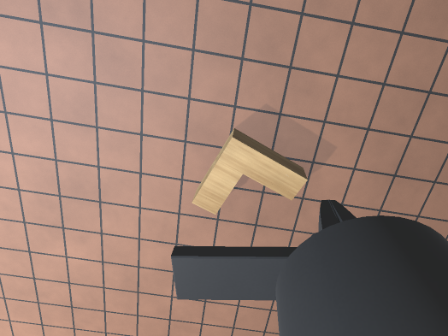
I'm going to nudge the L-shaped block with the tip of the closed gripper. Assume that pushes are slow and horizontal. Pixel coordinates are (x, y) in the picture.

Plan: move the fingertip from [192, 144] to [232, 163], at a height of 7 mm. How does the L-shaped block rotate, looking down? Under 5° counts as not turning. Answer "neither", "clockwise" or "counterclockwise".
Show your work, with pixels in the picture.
In the picture, it goes mostly right.
The center of mass is at [244, 171].
The push's line passes through the center of mass.
Pushing right, through the center of mass, slides it with almost no turn.
Answer: neither
